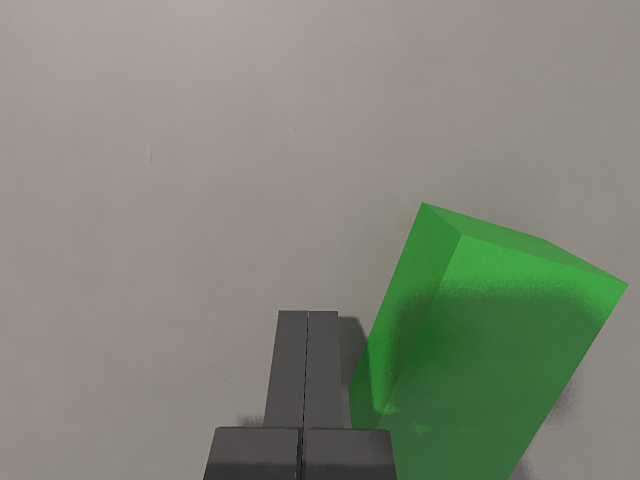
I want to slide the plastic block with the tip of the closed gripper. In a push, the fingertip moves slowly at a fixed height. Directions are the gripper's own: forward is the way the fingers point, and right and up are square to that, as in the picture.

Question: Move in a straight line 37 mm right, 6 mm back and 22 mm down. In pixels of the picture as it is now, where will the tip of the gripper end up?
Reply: (407, 372)

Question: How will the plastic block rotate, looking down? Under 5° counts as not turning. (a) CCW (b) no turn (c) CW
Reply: a

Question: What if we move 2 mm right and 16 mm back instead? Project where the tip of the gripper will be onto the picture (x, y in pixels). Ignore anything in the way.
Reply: (312, 353)

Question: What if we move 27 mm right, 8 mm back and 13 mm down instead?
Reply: (385, 361)
